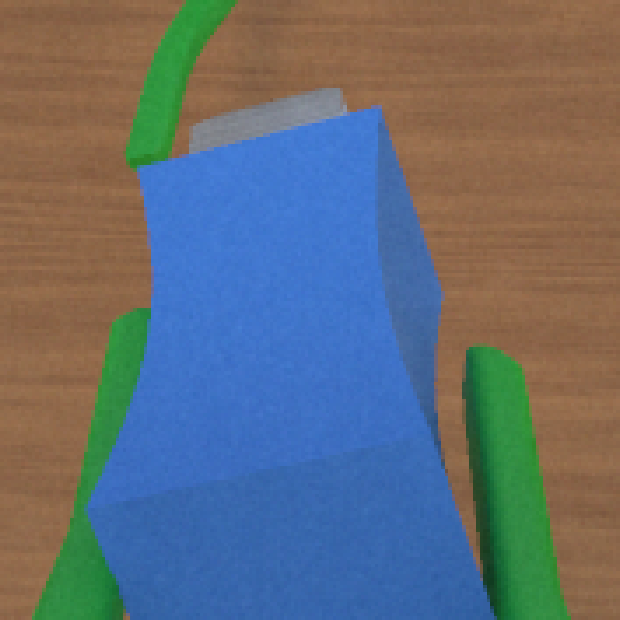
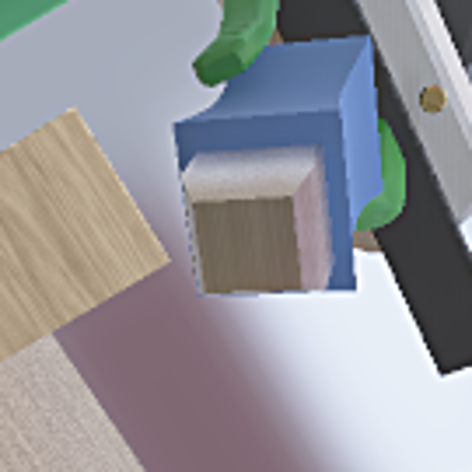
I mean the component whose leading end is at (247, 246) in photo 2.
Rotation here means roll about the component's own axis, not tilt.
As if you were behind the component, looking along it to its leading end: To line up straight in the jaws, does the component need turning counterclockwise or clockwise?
Clockwise

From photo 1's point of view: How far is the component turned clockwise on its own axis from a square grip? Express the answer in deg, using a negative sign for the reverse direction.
-20

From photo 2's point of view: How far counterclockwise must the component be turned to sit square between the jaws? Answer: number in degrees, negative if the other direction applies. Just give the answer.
20
